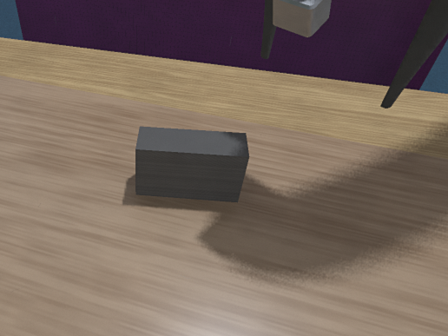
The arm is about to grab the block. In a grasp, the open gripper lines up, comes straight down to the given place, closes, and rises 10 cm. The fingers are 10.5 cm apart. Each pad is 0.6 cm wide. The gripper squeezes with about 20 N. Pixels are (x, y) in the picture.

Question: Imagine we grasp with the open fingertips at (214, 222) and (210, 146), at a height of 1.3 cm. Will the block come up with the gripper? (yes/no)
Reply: yes
